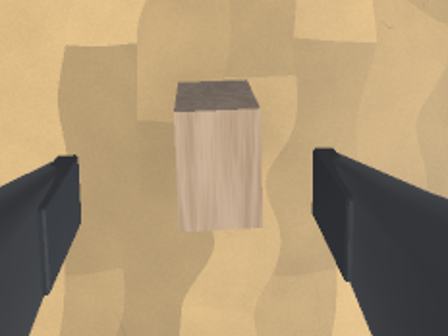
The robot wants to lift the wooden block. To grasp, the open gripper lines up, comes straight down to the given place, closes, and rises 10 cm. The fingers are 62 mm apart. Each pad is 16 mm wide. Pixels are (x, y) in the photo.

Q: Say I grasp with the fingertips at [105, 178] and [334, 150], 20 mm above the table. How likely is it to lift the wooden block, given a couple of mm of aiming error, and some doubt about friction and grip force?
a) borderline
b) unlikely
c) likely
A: c
